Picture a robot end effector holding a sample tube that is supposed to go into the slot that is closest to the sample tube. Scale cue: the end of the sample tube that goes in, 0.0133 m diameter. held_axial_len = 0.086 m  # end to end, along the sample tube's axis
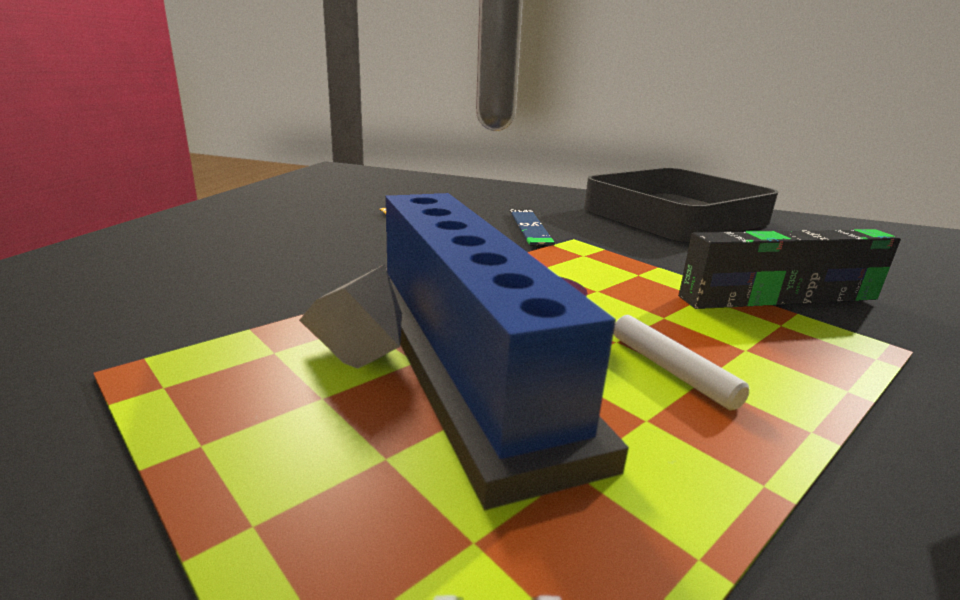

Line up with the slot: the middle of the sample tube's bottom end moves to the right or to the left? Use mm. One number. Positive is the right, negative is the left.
0
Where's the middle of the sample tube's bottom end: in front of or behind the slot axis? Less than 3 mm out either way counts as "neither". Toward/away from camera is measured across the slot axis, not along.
neither
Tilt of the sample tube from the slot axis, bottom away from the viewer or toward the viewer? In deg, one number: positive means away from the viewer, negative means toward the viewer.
+1
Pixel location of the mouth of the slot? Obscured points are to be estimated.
(488, 258)
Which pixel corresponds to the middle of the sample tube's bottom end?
(495, 130)
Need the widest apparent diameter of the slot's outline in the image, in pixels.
38 px
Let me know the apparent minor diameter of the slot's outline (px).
13 px
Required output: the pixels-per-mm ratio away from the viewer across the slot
0.9
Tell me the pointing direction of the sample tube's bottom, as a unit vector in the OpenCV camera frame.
[-0.03, 0.91, 0.42]
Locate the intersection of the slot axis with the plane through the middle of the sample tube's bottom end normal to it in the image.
(496, 131)
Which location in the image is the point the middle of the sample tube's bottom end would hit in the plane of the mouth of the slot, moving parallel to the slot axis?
(487, 257)
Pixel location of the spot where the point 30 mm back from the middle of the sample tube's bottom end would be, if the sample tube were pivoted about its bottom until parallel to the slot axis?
(500, 30)
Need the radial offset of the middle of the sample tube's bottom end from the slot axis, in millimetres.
2 mm
